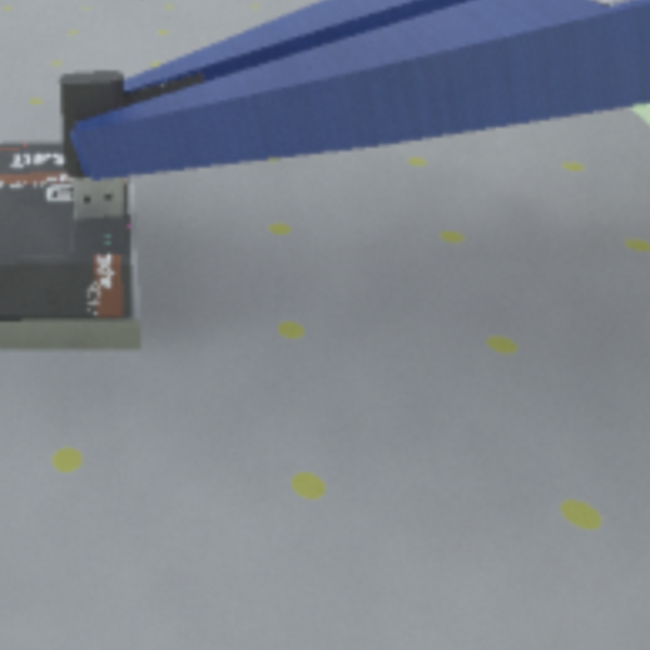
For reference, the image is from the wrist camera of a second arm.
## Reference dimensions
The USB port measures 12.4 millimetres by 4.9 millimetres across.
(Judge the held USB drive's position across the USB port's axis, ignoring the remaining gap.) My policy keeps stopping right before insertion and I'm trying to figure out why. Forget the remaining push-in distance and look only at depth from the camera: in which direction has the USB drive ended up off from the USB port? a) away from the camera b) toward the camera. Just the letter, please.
b
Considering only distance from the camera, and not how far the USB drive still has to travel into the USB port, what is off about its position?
It is too close to the camera
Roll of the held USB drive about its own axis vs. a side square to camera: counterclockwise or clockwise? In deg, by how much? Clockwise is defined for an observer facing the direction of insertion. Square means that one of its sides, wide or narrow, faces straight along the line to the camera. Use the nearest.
Can't tell exactly from this view: probably between 12° clockwise and 21° counterclockwise. A closer look or another angle would help.
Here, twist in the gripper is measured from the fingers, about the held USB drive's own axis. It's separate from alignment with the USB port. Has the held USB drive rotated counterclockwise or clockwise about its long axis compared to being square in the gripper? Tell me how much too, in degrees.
Can't tell exactly from this view: somewhere between 16° clockwise and 17° counterclockwise. A closer look or another angle would help.
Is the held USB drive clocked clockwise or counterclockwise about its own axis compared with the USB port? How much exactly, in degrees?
Hard to tell from this view: somewhere between 20° clockwise and 12° counterclockwise. I'd look again from closer, or from another side.
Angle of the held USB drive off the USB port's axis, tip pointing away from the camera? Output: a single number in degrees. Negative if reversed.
0
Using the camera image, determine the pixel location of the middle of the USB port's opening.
(75, 192)
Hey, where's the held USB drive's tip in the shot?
(97, 213)
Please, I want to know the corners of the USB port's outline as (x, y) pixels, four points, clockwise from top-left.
(52, 188), (99, 187), (98, 196), (50, 197)
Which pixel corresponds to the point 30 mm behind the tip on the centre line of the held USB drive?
(92, 101)
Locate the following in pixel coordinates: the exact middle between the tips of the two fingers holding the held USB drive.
(79, 139)
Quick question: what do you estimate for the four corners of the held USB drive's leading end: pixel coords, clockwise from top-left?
(72, 211), (120, 207), (123, 216), (74, 220)
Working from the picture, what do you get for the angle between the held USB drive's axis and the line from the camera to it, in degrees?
60°
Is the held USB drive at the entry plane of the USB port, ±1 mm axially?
yes
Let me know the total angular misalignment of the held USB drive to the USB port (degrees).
0°
